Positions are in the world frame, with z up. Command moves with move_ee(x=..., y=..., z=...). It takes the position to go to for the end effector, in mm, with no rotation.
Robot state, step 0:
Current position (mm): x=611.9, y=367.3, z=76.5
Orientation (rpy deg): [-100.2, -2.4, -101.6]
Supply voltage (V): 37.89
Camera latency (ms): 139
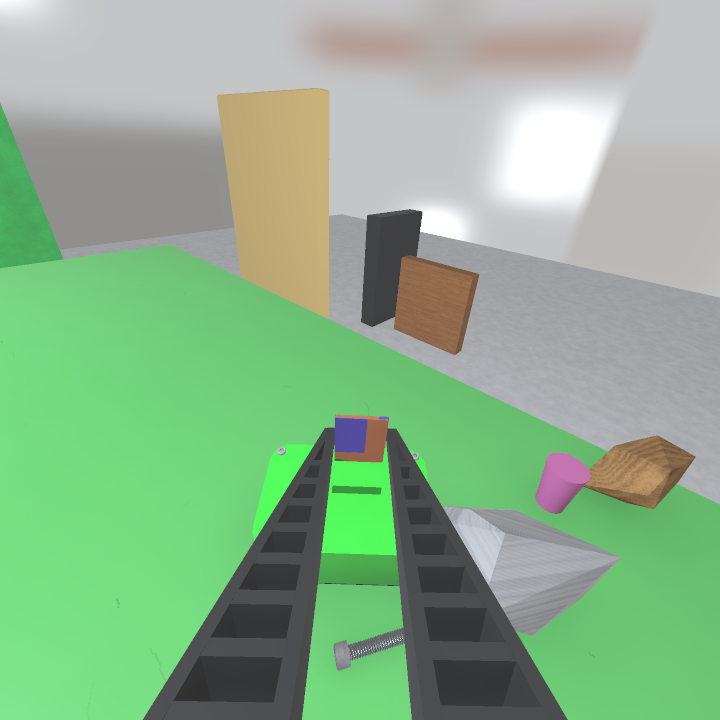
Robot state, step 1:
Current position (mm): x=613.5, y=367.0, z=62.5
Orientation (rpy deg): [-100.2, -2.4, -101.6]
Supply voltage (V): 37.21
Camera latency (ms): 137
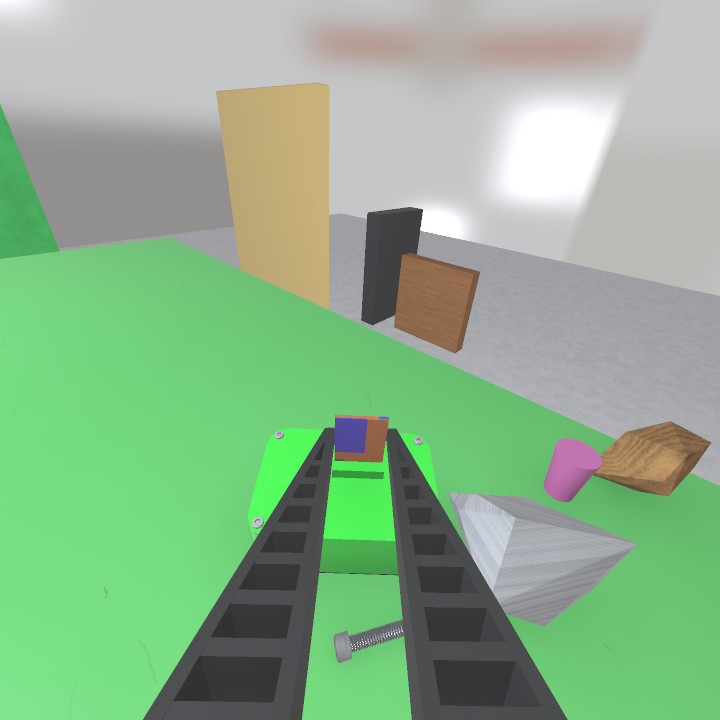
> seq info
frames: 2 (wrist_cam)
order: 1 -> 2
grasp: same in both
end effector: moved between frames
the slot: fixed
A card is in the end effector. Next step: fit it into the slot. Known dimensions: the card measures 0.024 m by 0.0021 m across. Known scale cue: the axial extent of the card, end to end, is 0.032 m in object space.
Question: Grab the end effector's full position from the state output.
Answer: x=613.5, y=367.0, z=62.5

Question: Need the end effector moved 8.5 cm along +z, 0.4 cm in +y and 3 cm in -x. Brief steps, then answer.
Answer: Now at x=613.5, y=367.0, z=62.5
Move by x=-30.0, y=4.0, z=85.0
x: 613.5 - 30.0 = 583.5
y: 367.0 + 4.0 = 371.0
z: 62.5 + 85.0 = 147.5
Answer: move_ee(x=583.5, y=371.0, z=147.5)

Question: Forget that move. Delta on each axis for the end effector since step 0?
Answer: x=1.6, y=-0.3, z=-14.0
